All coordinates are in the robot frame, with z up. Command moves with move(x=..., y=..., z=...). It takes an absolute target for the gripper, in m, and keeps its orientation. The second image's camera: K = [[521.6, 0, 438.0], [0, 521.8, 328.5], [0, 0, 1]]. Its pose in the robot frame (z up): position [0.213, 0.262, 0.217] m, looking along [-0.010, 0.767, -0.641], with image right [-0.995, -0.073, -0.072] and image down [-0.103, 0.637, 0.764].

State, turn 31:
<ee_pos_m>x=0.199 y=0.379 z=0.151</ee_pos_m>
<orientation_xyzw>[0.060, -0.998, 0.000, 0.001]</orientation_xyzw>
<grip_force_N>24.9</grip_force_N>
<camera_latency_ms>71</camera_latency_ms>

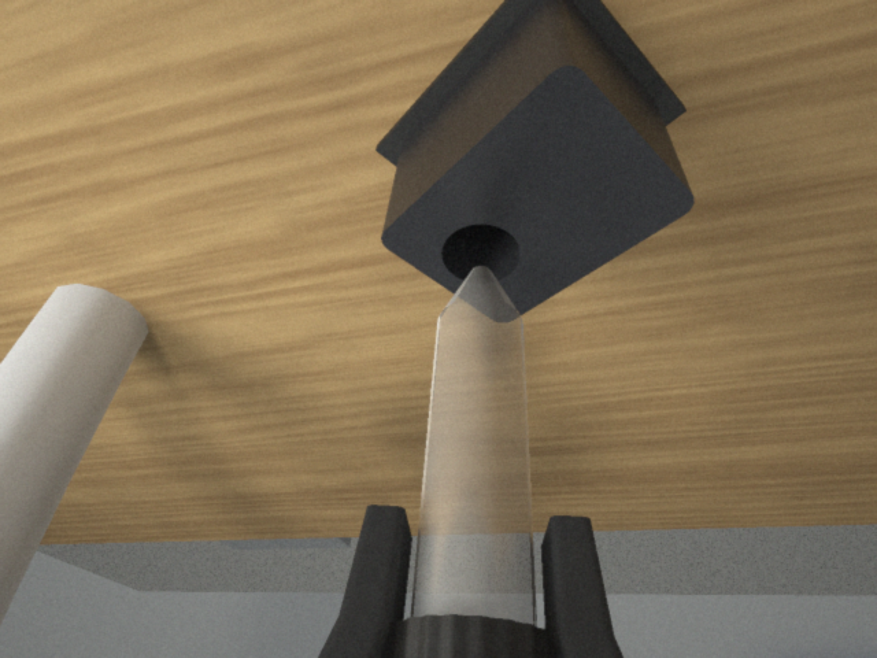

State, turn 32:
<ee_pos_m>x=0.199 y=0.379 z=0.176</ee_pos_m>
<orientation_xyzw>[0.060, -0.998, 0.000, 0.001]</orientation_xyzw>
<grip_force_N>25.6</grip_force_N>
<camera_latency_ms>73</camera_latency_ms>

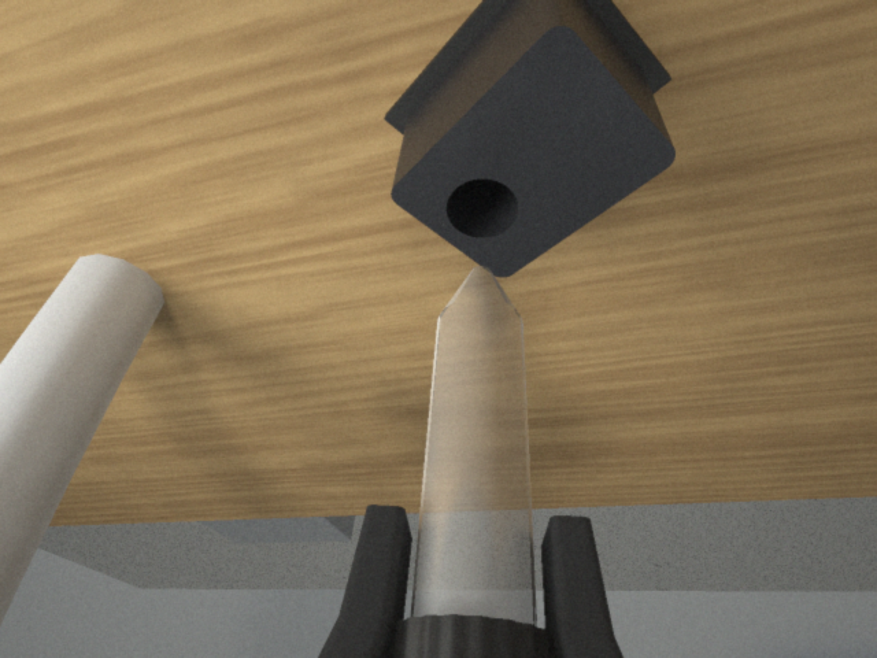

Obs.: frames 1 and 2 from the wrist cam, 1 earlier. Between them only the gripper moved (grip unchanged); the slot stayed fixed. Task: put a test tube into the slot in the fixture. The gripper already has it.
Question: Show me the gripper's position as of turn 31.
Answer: x=0.199 y=0.379 z=0.151
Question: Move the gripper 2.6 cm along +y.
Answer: move(x=0.199, y=0.405, z=0.176)
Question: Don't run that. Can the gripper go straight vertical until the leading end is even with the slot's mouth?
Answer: move(x=0.199, y=0.379, z=0.142)
